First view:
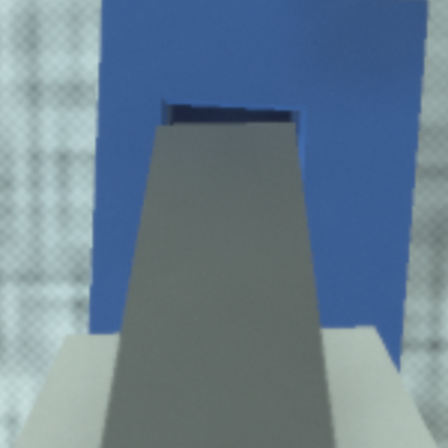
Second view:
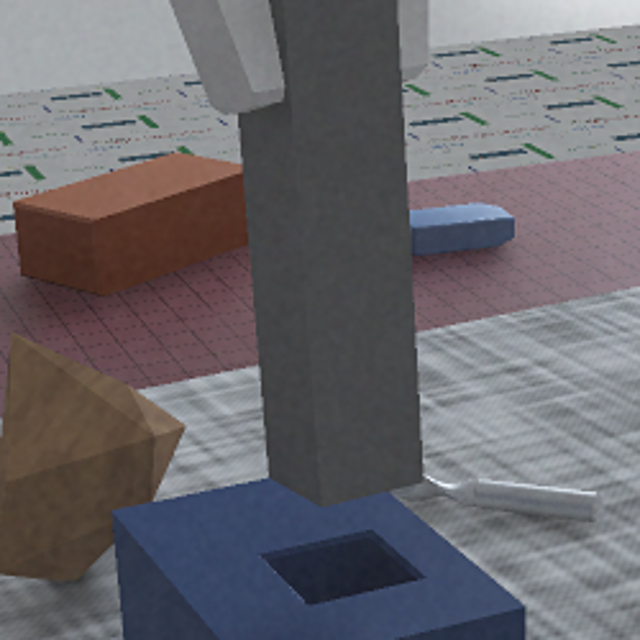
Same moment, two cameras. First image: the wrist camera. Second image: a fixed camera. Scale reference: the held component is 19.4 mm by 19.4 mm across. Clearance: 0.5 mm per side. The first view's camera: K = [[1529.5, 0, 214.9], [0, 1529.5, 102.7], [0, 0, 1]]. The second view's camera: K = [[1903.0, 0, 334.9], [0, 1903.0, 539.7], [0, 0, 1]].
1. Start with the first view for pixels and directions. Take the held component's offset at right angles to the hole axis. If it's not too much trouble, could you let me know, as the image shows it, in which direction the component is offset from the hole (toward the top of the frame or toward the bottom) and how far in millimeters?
Toward the top of the frame, 2 mm
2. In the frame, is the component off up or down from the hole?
up
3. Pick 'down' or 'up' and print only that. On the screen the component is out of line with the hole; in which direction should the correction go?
down
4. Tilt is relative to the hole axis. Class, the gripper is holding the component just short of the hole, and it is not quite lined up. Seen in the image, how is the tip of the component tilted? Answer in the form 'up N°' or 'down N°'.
up 5°
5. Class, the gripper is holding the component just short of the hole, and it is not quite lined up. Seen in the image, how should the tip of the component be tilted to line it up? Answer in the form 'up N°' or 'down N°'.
down 5°
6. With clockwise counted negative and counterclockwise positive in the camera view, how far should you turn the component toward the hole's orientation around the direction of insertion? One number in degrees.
-4°
